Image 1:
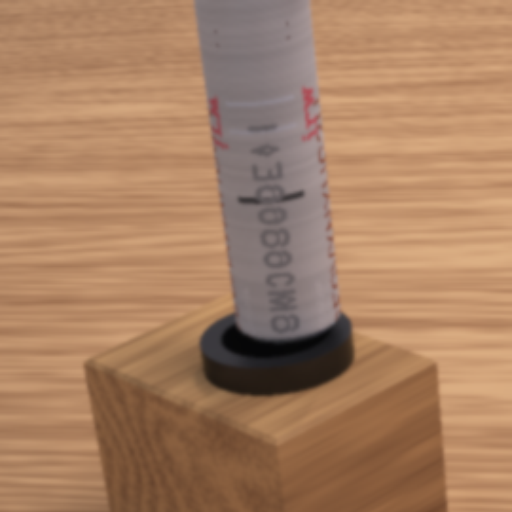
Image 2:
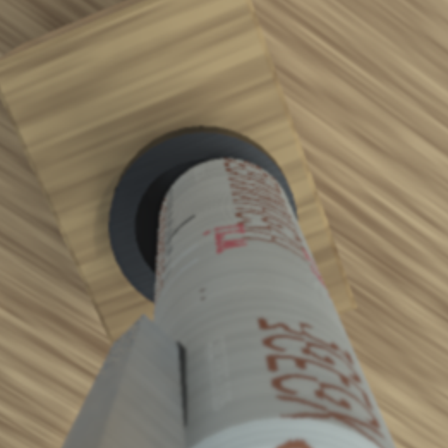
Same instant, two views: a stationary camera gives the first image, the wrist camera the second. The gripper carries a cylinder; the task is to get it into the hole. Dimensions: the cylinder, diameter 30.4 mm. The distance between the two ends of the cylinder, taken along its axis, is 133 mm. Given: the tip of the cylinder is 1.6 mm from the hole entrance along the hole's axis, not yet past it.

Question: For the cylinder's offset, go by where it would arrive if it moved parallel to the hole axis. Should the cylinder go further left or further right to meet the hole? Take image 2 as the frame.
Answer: left

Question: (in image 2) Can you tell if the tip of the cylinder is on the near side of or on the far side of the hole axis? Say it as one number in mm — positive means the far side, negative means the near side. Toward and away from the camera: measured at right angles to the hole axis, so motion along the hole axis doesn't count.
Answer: -1.1

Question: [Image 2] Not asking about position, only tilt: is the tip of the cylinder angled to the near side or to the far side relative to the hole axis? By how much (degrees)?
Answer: 0 degrees
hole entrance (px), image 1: (275, 333)
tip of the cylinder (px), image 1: (289, 322)
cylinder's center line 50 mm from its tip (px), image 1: (269, 157)
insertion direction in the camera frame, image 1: [0.12, 0.84, 0.52]
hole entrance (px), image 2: (202, 227)
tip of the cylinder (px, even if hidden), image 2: (225, 222)
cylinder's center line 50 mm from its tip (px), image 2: (237, 293)
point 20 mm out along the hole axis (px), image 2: (205, 252)
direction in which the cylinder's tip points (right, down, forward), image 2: [0.01, -0.37, 0.93]
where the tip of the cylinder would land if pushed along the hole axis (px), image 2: (224, 220)
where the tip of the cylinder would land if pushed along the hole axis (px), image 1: (289, 327)

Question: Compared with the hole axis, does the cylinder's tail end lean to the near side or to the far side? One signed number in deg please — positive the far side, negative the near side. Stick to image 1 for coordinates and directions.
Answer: 0
